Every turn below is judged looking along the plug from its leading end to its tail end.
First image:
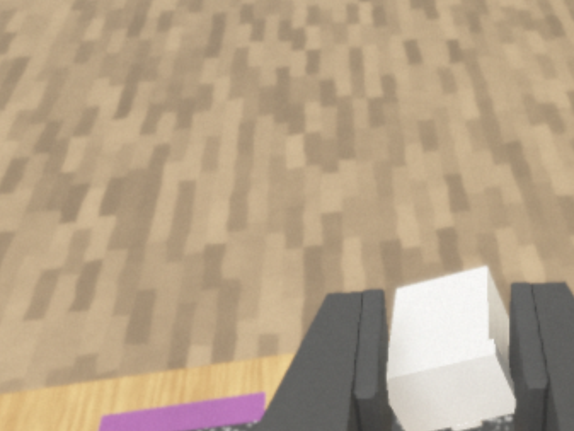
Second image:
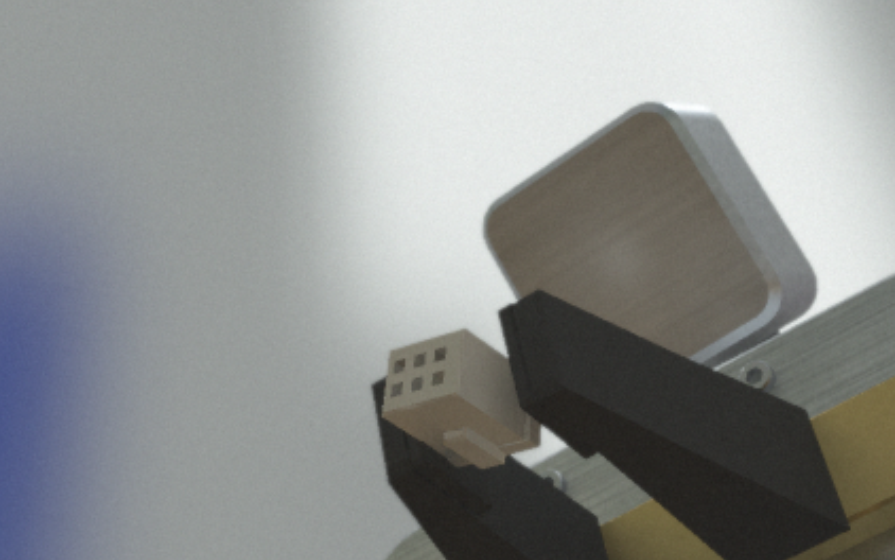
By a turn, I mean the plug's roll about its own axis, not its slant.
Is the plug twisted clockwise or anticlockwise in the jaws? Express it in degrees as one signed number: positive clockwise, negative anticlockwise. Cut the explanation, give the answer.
17.8
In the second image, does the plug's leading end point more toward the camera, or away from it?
toward
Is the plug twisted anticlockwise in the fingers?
no
